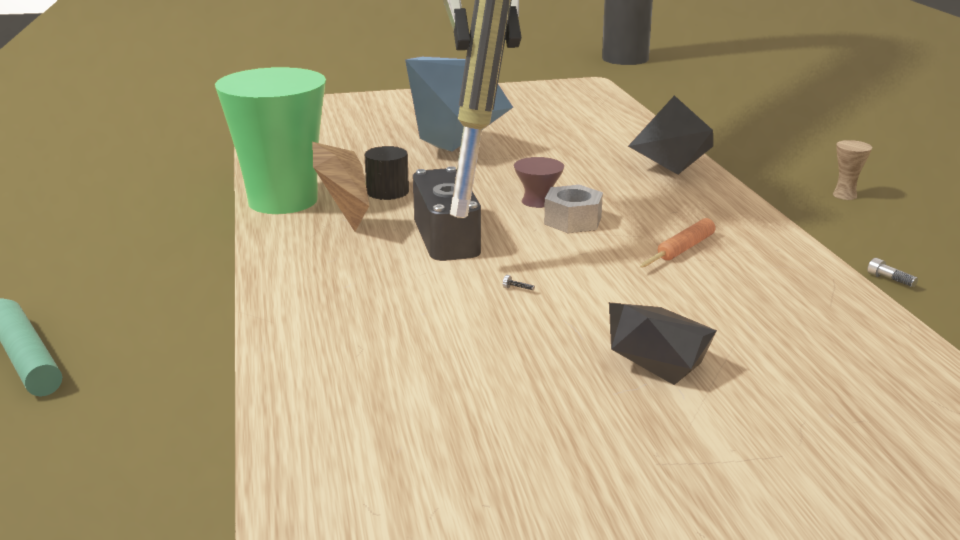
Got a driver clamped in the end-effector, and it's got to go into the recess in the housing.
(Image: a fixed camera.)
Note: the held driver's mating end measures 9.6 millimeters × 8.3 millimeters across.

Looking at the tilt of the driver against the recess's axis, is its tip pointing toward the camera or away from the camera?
toward
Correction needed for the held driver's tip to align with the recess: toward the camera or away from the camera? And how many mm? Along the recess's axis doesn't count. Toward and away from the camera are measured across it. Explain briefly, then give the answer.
Tip at (458, 215), recess at (448, 188)
Gap along the axis ≈ 2.5 mm
Pushed straight in, it lands at (458, 220)
Its miss has a component of 31.4 px toward the camera
Scale that way ≈ 0.71 px/mm
Offset = 31.4 / 0.71 = 44.2 mm
=> away, 44.2 mm
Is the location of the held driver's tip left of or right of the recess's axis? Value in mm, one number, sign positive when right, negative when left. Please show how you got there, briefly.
Tip at (458, 215), recess at (448, 188)
Gap along the axis ≈ 2.5 mm
Pushed straight in, it lands at (458, 220)
Its miss has a component of 10.2 px right
Scale that way ≈ 1.82 px/mm
Offset = 10.2 / 1.82 = 5.6 mm
=> 5.6
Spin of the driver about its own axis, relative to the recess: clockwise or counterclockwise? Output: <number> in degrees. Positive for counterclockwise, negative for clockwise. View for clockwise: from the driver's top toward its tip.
-2
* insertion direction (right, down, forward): [0.00, 0.89, 0.46]
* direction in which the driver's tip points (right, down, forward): [-0.16, 0.94, 0.29]
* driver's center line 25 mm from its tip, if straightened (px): (458, 171)
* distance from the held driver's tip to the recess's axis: 44.9 mm
